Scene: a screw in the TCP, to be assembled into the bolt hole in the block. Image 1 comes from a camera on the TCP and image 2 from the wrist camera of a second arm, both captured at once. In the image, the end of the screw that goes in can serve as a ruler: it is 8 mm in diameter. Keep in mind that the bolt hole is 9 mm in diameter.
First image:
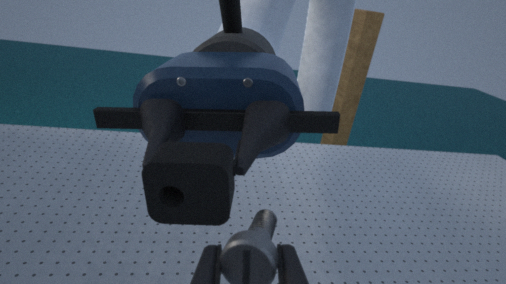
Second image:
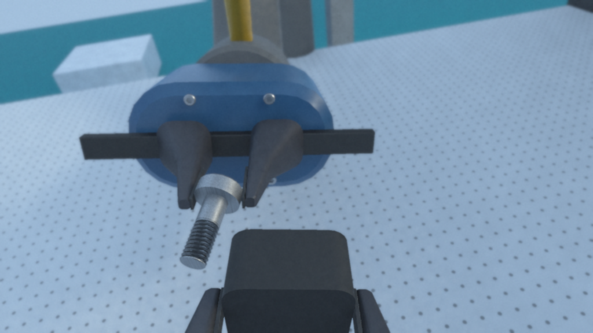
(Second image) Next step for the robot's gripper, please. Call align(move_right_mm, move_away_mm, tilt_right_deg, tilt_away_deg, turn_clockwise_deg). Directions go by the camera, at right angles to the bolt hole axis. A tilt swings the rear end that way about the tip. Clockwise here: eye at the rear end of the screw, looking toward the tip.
align(32.1, -9.7, -9, 13, 0)
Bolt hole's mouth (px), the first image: (171, 196)
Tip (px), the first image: (266, 219)
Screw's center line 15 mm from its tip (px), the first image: (256, 242)
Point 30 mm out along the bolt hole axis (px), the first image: (138, 262)
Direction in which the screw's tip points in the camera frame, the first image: [0.22, -0.22, 0.95]
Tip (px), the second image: (192, 263)
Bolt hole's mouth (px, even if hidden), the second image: (309, 263)
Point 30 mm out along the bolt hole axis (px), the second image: (306, 188)
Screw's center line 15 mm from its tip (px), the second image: (209, 219)
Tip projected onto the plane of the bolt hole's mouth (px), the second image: (189, 274)
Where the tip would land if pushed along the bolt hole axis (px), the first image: (266, 213)
